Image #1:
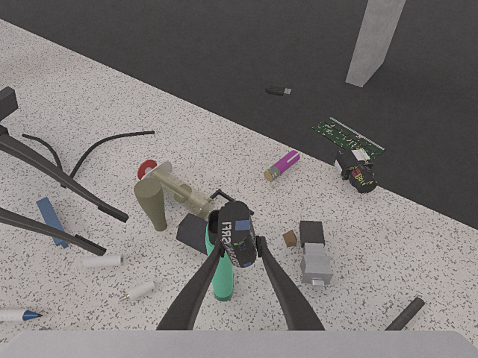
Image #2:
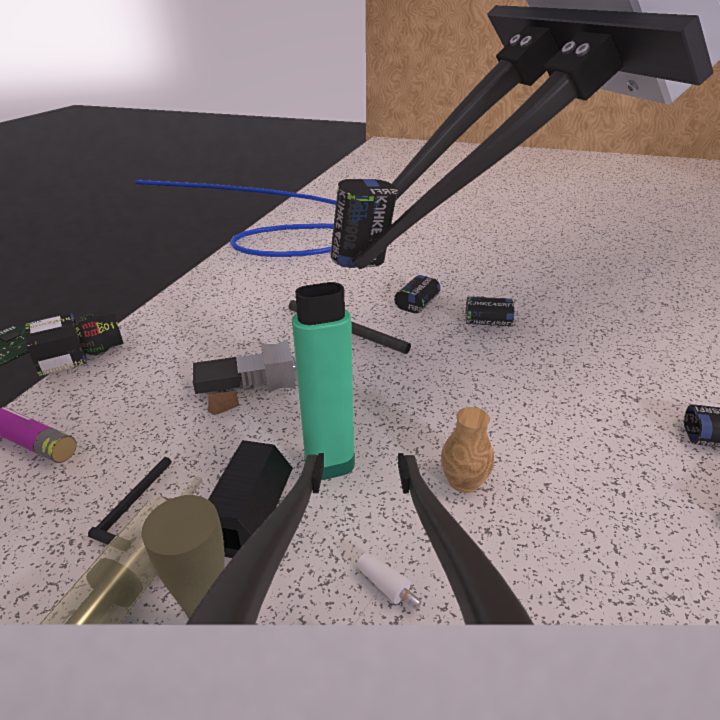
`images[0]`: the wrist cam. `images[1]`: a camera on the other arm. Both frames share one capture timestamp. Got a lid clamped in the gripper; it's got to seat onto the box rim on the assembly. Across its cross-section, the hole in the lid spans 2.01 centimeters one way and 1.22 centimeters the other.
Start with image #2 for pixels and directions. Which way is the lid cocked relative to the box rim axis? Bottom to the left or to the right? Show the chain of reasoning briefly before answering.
Bottom at (357, 258)
30 mm back along its center line: (367, 190)
If it were straight, that would be at (356, 186)
The difference has a component of 10.6 px to the right
At about 2.57 px/mm, that's 10.6 / 2.57 = 4.1 mm
Its tail end leans asin(4.1 / 30) = 8° that way, so its bottom points to the left
Answer: left
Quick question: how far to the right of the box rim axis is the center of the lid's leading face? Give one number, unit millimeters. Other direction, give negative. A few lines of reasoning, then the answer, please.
Bottom at (357, 258), box rim at (319, 290)
Gap along the axis ≈ 4.0 mm
Pushed straight on, it lands at (357, 266)
Its miss has a component of 38.7 px to the right
Scale that way ≈ 2.44 px/mm
Offset = 38.7 / 2.44 = 15.9 mm
Answer: +15.9
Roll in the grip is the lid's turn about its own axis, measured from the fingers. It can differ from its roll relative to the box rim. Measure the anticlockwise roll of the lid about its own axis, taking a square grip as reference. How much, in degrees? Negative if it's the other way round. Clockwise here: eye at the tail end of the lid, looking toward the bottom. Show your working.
Across its bottom, its midline runs from (331, 258) to (383, 257)
Square in the fingers, that would run from (330, 258) to (383, 257)
So it's rolled about 0°
Answer: 0
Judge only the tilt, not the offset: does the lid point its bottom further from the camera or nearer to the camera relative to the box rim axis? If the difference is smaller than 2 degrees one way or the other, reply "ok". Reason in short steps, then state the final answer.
If it were straight, the lid would be seen about 66° from end-on
It's seen about 60° from end-on
Its tail end leans 66 - 60 = 6° nearer to the camera, so its bottom points further from the camera
Answer: further
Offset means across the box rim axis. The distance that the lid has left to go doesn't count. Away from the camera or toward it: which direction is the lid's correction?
Toward the camera.
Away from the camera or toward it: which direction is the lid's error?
Away from the camera.
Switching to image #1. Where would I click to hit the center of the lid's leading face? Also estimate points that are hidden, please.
(243, 247)
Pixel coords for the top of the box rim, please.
(217, 221)
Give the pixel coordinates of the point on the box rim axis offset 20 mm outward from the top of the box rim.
(215, 201)
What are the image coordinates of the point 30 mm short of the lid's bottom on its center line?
(234, 222)
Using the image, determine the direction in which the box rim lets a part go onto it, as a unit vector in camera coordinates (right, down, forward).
[-0.01, 0.67, 0.74]
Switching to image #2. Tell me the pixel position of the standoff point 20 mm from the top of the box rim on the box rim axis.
(316, 242)
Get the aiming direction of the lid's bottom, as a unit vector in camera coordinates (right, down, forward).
[-0.14, 0.75, 0.65]
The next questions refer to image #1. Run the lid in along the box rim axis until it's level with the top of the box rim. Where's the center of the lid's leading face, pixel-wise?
(243, 251)
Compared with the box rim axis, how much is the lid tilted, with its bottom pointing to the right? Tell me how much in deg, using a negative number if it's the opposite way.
+9
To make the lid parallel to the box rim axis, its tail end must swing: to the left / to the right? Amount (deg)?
right, 9 degrees
